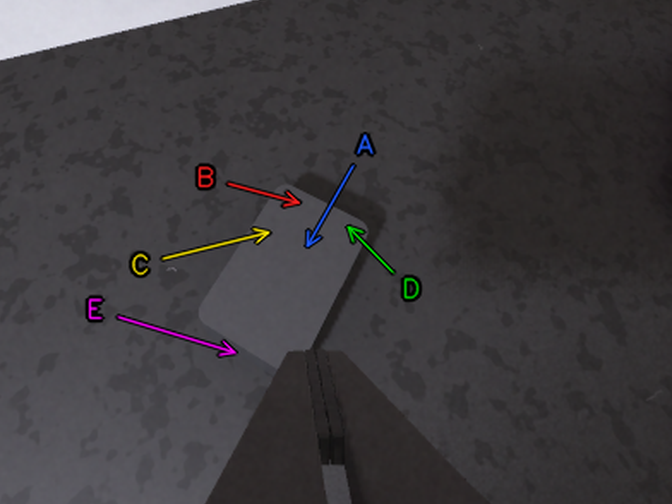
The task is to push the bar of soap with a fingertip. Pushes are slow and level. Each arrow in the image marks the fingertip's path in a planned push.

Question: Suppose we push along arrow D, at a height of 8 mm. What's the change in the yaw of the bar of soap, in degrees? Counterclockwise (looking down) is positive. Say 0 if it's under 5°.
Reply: 18
